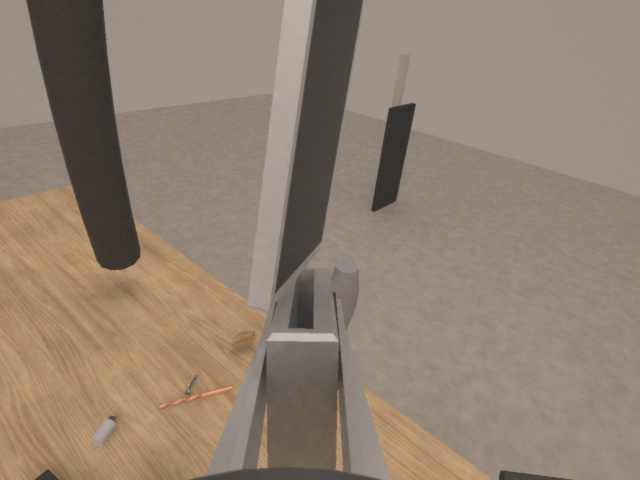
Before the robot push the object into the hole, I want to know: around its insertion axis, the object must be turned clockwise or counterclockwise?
Counterclockwise

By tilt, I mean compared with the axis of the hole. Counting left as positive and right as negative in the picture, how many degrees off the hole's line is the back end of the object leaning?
-8.0°

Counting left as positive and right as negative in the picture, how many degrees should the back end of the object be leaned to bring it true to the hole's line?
8.0°

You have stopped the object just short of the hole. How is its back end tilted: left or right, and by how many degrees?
Right, 8.0°

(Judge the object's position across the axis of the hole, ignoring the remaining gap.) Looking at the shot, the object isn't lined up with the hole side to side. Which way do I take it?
Right

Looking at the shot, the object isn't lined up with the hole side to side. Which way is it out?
Left

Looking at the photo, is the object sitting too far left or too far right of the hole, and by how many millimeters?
Too far left, 4.8 mm

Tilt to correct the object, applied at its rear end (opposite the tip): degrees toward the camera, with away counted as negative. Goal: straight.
-7.3°

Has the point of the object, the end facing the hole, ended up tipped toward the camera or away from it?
Away from it

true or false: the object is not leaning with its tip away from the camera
false
